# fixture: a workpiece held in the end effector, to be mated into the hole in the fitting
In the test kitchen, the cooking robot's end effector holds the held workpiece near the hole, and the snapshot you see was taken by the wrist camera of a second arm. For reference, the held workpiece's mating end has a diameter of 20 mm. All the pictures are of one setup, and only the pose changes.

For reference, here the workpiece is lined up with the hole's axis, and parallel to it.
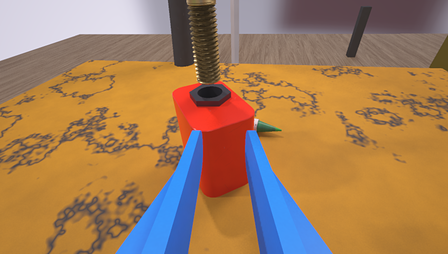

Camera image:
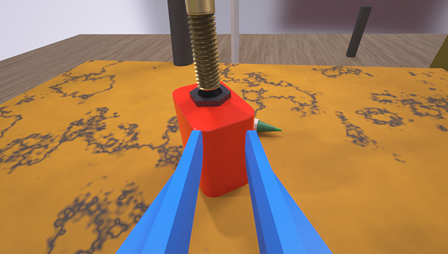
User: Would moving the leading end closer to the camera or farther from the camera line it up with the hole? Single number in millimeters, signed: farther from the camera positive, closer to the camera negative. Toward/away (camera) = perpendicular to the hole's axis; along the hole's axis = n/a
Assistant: -0.2
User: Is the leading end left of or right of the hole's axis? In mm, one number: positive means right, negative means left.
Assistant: -0.3
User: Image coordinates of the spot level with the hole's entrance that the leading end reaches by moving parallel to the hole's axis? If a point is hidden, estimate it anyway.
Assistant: (209, 91)

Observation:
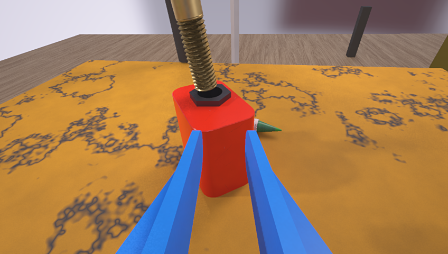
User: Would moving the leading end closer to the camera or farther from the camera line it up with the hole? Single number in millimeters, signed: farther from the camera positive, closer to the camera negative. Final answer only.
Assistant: -5.1
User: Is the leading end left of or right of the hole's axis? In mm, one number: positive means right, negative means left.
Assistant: -2.8
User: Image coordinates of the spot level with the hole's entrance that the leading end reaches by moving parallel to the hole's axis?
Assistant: (206, 89)

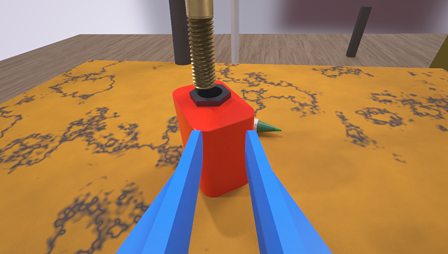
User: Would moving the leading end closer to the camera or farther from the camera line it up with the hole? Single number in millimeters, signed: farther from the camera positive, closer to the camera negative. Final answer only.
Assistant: -9.8
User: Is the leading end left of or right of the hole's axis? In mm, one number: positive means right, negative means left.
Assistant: -3.9
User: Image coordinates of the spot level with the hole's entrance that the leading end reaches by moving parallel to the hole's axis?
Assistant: (204, 87)

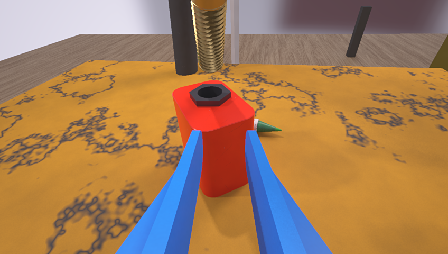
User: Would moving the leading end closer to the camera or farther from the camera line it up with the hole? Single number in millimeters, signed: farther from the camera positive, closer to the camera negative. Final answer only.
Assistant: -1.1
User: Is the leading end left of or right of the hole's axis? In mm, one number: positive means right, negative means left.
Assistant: 2.9
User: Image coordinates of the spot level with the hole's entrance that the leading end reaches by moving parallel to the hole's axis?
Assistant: (213, 91)

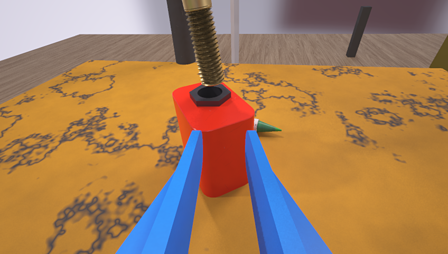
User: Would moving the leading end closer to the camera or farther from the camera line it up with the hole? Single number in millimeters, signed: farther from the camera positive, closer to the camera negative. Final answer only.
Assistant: -2.0
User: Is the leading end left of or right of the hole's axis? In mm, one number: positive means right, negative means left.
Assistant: 3.4
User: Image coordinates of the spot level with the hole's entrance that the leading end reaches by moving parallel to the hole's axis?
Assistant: (213, 90)

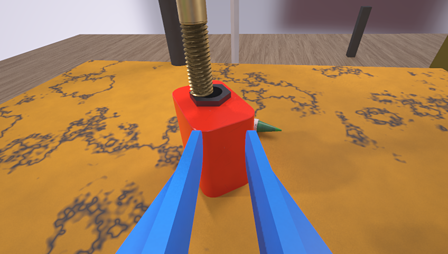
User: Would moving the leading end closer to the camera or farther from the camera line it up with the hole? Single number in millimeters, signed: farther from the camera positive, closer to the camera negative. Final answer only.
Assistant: -1.1
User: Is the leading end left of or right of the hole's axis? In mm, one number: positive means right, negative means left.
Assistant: -6.6
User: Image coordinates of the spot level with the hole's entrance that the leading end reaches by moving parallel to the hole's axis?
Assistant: (202, 92)
